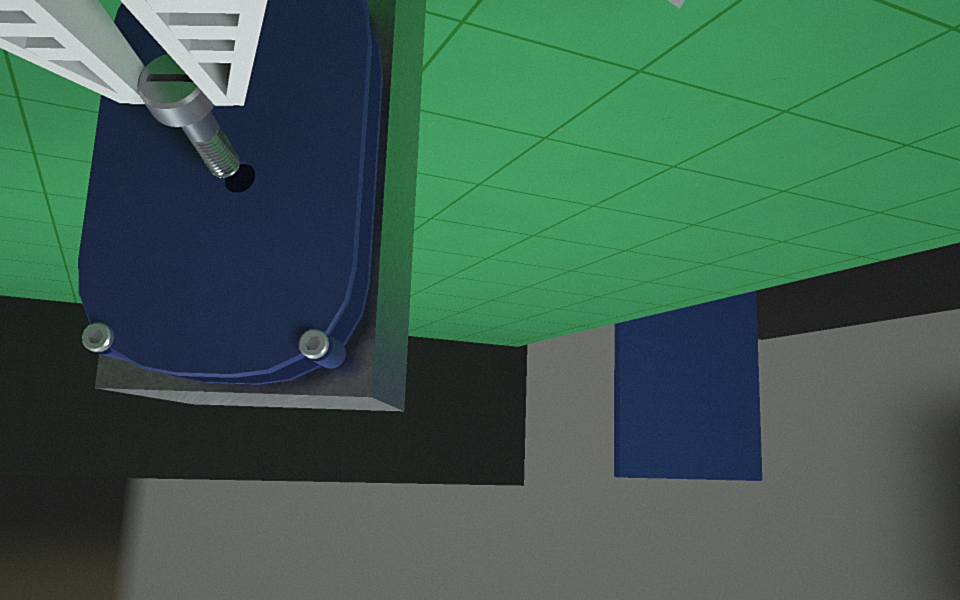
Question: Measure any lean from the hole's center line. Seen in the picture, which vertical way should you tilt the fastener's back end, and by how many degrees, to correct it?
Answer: Down, 12°

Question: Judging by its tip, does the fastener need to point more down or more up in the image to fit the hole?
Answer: up

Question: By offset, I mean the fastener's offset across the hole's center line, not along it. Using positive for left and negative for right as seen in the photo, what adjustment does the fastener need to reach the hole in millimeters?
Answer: -1.1 mm

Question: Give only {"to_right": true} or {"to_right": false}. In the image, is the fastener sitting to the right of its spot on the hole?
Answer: {"to_right": false}

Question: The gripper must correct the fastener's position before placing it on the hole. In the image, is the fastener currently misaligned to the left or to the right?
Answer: To the left

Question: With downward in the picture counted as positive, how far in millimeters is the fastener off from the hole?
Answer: -0.7 mm

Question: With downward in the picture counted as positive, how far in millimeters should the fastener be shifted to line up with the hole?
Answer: +0.7 mm
